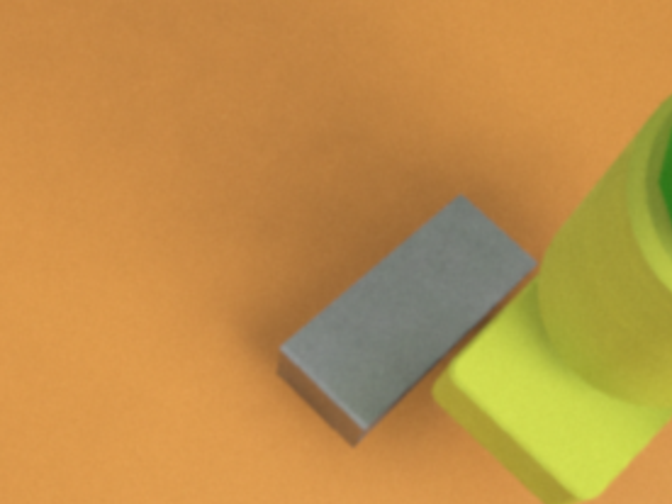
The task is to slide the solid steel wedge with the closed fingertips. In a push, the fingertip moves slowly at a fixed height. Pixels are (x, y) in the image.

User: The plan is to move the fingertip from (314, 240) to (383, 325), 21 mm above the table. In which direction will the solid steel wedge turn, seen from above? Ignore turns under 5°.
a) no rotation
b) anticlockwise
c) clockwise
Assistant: a

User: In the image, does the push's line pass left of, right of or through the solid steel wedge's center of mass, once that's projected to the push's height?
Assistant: Through it

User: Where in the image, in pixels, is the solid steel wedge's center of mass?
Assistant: (385, 336)

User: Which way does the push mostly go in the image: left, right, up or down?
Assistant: down
